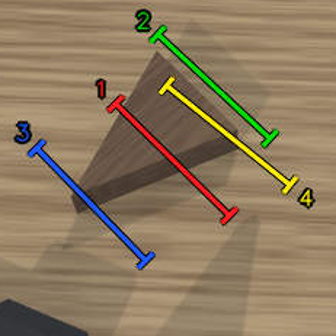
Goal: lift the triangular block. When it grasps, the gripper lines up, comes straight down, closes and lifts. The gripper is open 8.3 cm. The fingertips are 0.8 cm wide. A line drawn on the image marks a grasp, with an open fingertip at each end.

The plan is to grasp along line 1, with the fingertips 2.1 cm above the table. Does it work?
Yes.
